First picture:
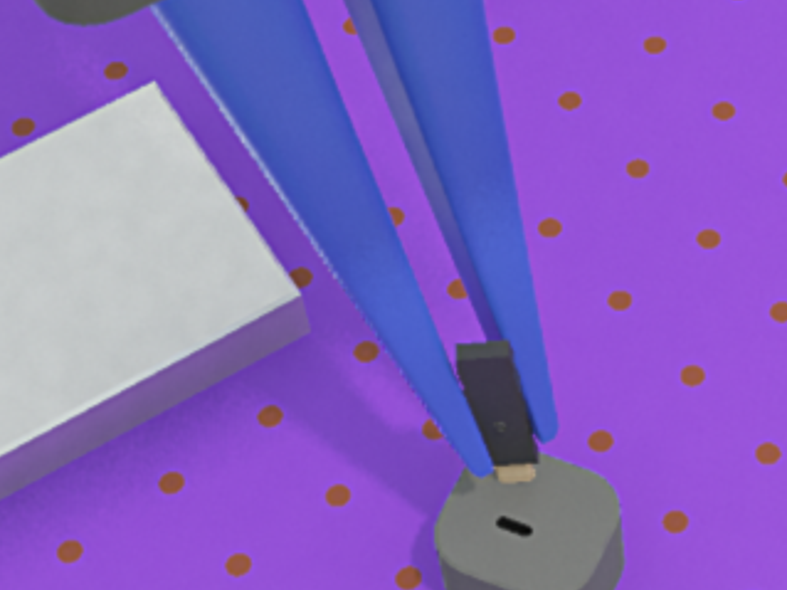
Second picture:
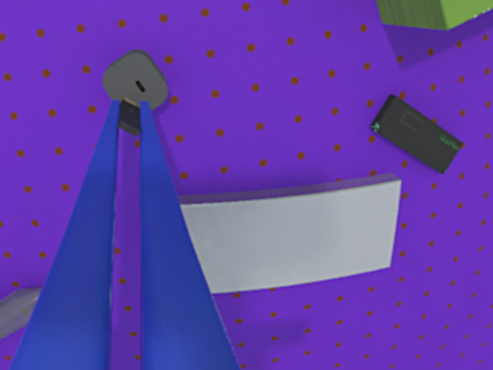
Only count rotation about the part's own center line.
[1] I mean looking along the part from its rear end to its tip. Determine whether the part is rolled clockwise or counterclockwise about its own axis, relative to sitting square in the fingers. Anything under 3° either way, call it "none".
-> Clockwise
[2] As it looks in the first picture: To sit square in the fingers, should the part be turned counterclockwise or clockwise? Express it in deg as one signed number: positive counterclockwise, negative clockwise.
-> 28
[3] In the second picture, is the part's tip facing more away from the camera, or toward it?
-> Away
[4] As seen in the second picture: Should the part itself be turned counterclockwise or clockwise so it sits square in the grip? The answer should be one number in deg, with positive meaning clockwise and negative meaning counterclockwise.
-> -28
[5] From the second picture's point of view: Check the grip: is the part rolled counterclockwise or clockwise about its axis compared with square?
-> Clockwise
